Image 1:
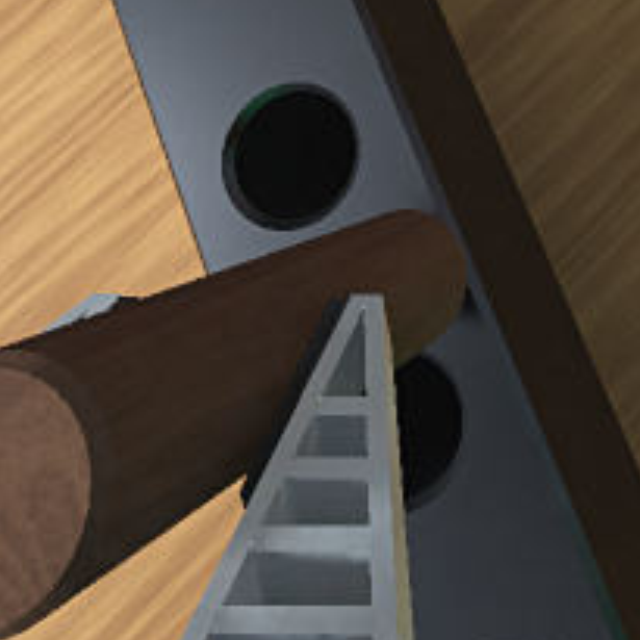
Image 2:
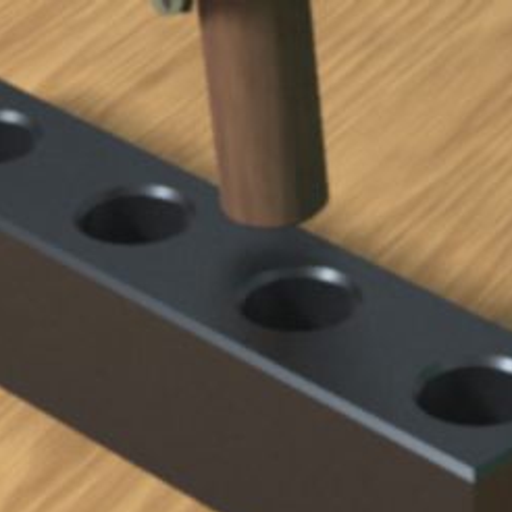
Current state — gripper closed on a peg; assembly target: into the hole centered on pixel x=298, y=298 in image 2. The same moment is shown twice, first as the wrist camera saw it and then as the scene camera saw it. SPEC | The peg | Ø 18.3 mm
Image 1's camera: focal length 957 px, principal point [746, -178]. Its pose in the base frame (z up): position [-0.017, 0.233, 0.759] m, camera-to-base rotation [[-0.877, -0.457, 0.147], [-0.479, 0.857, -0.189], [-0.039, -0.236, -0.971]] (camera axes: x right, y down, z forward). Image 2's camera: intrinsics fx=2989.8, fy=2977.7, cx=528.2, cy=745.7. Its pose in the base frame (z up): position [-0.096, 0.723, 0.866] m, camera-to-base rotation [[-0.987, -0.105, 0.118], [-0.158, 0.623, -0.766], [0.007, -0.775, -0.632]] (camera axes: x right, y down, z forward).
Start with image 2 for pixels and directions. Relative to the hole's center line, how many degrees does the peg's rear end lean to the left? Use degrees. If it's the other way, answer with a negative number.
3
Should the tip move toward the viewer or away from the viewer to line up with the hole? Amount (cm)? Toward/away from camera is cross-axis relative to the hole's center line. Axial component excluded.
toward, 2.07 cm
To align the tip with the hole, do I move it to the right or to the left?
right
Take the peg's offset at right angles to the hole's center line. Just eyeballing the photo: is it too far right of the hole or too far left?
It's too far left.
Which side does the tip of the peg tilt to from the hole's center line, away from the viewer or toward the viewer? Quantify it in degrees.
away, 1°
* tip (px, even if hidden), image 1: [405, 278]
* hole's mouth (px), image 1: [394, 429]
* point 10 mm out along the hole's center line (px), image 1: [363, 458]
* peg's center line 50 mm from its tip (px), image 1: [157, 406]
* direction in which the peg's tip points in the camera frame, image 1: [0.09, 0.24, 0.97]
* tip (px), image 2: [276, 204]
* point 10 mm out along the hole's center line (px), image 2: [296, 245]
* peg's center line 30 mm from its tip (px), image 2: [258, 42]
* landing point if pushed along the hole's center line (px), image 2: [277, 237]
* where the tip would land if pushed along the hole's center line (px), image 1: [422, 268]
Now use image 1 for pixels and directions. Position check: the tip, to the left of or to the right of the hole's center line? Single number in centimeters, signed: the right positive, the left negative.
0.23
